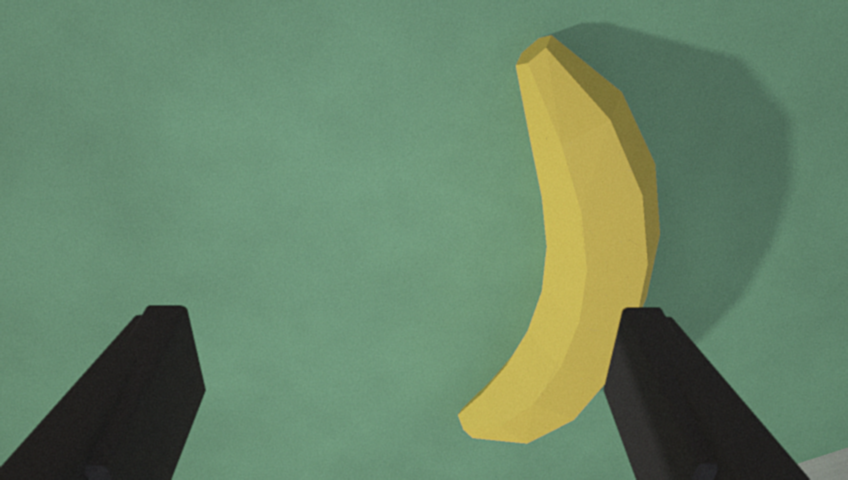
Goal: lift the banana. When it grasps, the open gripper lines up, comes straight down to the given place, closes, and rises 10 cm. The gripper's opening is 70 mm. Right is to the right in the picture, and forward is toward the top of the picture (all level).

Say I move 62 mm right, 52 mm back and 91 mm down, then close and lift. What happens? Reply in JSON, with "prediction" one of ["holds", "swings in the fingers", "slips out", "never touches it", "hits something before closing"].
{"prediction": "holds"}
